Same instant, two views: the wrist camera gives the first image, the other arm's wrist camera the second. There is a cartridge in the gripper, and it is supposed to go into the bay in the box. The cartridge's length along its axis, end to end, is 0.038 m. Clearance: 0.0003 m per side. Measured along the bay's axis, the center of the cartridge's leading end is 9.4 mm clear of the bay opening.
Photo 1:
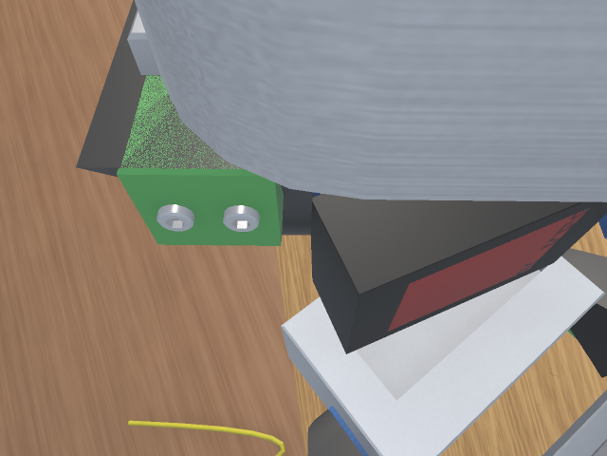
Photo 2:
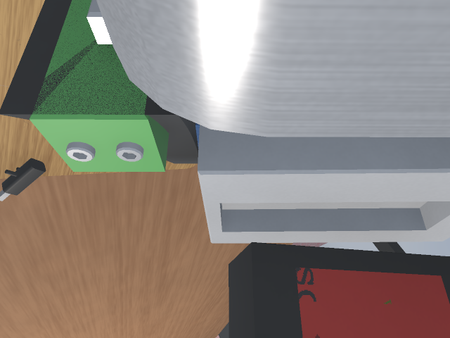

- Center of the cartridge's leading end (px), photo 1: [433, 272]
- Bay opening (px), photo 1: [450, 296]
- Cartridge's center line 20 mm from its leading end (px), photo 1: [454, 234]
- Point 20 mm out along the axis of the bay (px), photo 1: [473, 265]
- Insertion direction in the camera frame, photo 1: [0.02, 0.49, 0.87]
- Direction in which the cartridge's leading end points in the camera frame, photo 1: [0.02, 0.49, 0.87]
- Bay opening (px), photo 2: [333, 218]
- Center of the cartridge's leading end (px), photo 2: [345, 260]
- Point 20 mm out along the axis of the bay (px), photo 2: [347, 300]
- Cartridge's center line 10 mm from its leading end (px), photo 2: [352, 301]
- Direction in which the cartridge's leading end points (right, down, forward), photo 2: [-0.01, -0.87, 0.50]
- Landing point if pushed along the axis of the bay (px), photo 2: [338, 226]
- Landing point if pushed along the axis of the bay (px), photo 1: [425, 286]
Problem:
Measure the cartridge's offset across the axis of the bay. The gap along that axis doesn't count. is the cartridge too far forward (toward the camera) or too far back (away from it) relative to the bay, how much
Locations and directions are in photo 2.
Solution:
too far back, 6.9 mm
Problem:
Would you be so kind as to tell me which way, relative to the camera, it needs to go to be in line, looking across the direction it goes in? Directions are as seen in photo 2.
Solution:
Toward the camera
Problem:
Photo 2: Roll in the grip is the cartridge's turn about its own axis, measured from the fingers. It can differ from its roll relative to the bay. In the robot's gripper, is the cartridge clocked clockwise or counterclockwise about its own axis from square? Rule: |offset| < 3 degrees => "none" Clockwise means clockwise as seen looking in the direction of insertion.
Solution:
Counterclockwise
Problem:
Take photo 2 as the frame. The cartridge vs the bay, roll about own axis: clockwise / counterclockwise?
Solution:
Clockwise
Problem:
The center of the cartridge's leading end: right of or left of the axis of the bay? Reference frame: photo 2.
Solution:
Right
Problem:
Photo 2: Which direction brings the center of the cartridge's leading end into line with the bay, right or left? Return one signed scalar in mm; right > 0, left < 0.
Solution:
-1.0
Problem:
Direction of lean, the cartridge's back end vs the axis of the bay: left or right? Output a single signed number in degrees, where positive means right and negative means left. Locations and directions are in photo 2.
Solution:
0
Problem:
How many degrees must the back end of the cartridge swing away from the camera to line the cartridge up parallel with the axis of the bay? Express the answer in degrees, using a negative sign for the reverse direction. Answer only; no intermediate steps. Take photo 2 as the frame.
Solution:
0
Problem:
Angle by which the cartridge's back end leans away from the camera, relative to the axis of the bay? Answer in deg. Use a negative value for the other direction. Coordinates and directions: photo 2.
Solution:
0
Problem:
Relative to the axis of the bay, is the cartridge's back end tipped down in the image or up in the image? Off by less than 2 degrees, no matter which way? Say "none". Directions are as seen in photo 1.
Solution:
none
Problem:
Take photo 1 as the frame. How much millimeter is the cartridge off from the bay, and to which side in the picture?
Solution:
6.2 mm to the left
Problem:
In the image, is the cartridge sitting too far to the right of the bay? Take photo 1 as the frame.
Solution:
No
